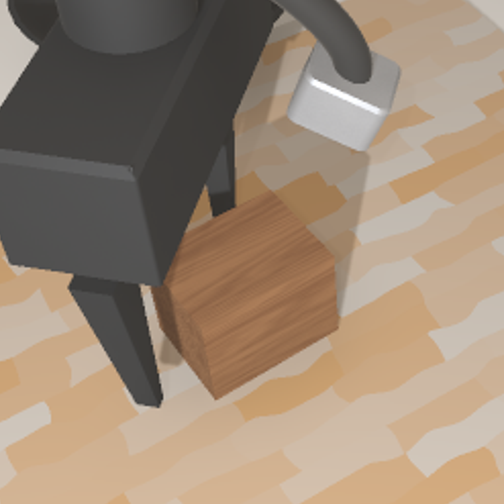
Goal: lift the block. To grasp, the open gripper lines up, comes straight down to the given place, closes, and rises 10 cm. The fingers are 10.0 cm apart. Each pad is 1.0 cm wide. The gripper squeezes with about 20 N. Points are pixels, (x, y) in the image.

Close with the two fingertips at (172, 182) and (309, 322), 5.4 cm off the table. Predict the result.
The fingers miss it, and close on air.
